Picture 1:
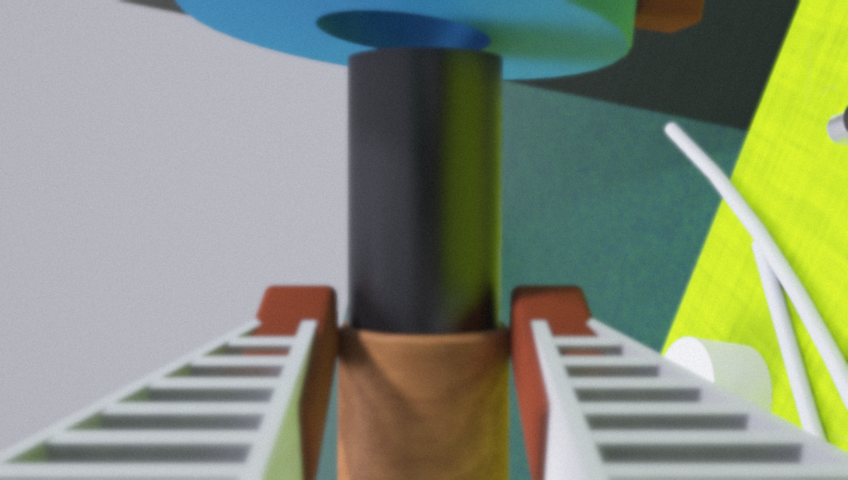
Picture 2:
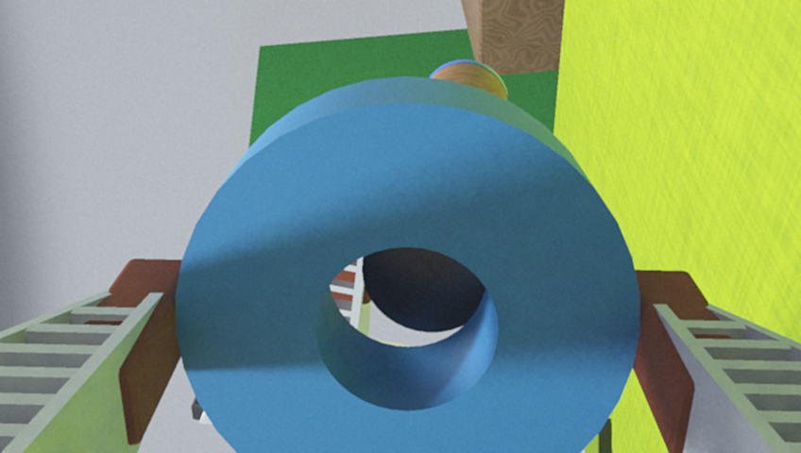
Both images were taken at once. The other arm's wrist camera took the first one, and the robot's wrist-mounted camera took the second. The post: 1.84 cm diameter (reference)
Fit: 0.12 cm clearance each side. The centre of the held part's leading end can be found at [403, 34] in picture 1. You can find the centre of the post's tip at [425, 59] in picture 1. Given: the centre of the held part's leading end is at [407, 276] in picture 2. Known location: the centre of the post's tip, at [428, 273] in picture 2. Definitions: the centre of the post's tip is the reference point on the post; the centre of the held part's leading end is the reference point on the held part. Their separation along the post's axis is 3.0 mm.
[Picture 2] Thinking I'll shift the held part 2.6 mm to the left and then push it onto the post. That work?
No. That move goes the wrong way. Tilt the held part's back end 5° to the left and 3° further from the camera, pivoting on its leading end. Move the held part 2.6 mm to the right. Then slide it straight on.
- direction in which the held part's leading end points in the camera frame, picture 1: [-0.10, 0.99, 0.00]
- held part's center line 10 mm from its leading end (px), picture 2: [407, 309]
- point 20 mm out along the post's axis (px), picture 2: [412, 348]
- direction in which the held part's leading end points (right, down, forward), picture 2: [0.02, -0.34, 0.94]
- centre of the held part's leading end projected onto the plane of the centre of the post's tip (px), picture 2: [410, 266]
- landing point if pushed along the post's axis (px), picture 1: [403, 59]
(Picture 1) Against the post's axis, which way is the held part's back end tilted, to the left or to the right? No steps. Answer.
right
